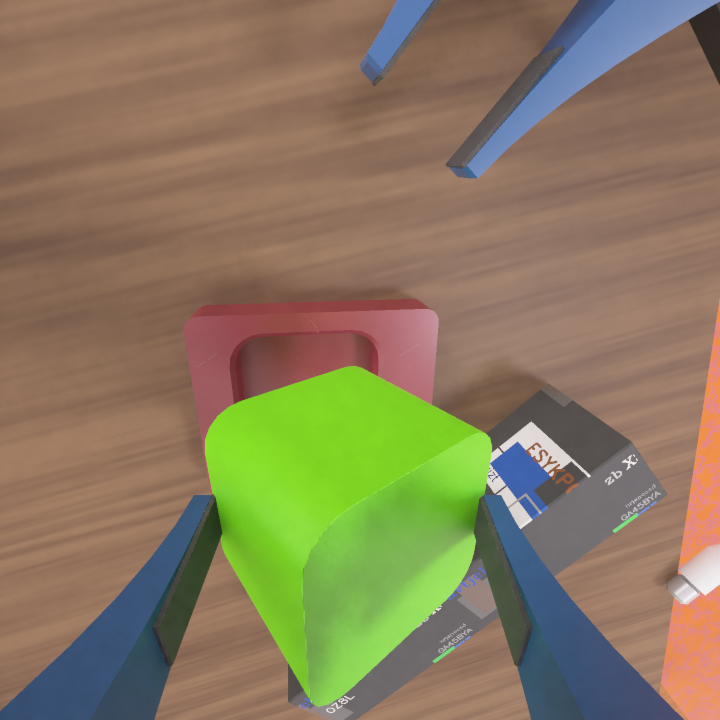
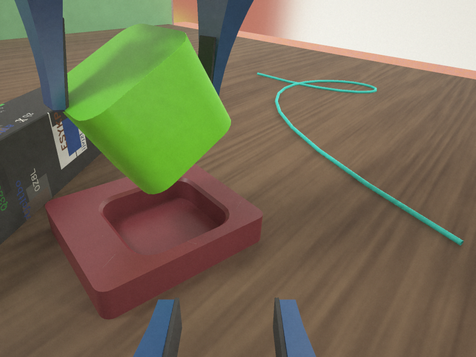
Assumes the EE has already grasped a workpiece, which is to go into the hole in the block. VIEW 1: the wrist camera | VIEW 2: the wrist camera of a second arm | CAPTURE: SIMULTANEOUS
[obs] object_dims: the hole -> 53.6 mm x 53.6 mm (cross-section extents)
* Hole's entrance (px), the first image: (310, 402)
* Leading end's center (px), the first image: (302, 461)
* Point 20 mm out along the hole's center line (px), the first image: (313, 429)
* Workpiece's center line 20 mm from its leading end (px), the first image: (343, 501)
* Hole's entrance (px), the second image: (164, 209)
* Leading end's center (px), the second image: (168, 140)
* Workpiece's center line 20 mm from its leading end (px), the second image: (146, 109)
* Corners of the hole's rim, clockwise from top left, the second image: (95, 203), (180, 174), (234, 216), (141, 259)
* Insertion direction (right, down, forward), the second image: [-0.05, 0.86, 0.51]
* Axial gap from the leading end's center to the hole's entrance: 40.3 mm
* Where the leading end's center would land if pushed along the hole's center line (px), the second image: (172, 208)
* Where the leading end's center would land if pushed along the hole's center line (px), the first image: (300, 398)
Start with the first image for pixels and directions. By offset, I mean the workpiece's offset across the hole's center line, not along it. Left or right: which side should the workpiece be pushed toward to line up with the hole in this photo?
right
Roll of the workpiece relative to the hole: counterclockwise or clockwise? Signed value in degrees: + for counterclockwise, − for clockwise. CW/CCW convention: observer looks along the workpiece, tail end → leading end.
1
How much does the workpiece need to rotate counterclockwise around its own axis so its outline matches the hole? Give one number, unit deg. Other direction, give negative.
-1
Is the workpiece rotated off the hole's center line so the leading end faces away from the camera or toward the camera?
Toward
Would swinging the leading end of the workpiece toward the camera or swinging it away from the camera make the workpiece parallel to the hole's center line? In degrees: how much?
3° away
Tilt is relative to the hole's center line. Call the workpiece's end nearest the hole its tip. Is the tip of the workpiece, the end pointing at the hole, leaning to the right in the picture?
No
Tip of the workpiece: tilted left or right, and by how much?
Left by 30°
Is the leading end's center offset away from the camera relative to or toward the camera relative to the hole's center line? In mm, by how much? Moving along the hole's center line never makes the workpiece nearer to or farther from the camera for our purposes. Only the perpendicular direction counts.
1.8 mm toward
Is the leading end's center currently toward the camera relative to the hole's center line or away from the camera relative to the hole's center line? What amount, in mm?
1.8 mm toward
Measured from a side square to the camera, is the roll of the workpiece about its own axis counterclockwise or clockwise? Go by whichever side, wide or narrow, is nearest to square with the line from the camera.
Clockwise
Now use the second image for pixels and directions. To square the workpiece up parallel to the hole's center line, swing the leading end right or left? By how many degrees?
28° left
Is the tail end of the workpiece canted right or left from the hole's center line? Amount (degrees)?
28° left
